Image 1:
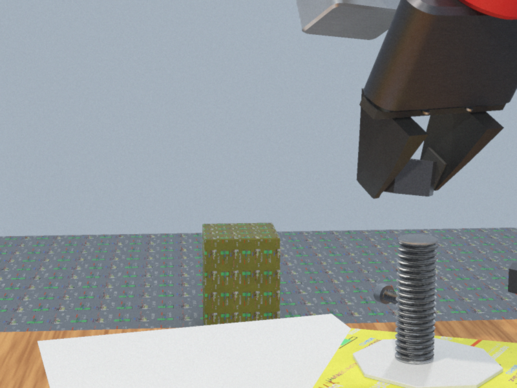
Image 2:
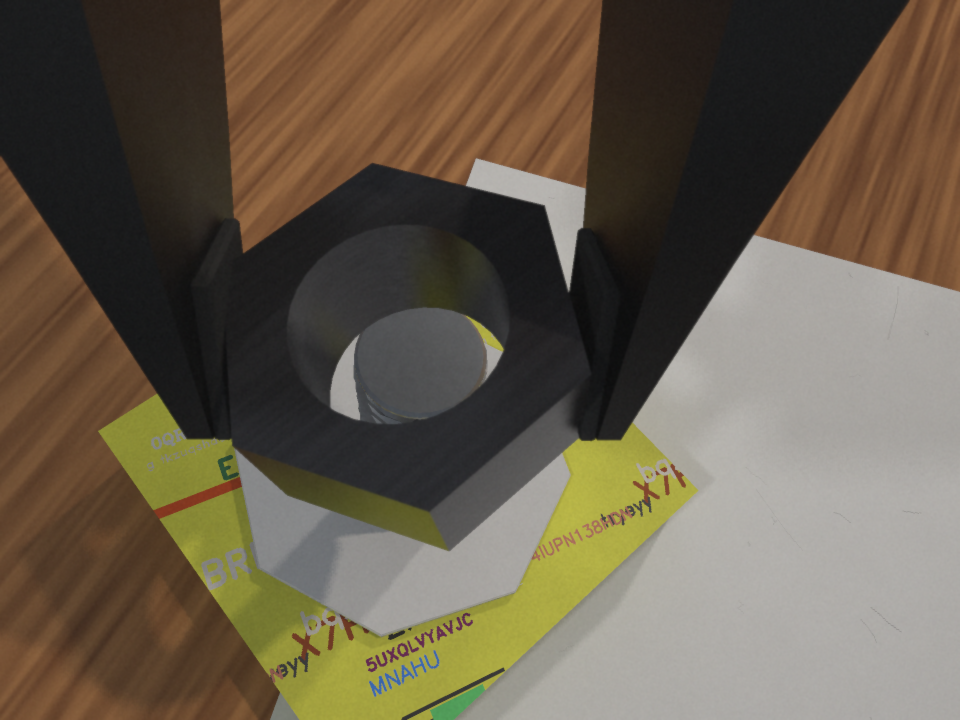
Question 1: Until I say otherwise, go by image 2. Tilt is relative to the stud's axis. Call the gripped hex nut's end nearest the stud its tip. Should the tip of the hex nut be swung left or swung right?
It should be swung left.

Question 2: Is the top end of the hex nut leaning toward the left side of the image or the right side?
Left side

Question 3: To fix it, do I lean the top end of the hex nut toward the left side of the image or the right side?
Right side

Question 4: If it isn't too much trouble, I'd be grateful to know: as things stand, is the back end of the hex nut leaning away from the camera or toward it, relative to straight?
Toward

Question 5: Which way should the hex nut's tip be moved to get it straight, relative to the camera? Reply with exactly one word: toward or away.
toward

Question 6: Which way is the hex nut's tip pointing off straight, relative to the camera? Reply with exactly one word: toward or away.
away

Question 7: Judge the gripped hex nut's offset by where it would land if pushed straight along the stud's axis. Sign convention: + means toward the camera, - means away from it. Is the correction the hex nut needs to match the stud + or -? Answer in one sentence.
The correction is -.

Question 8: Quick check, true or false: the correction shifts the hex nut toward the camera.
False
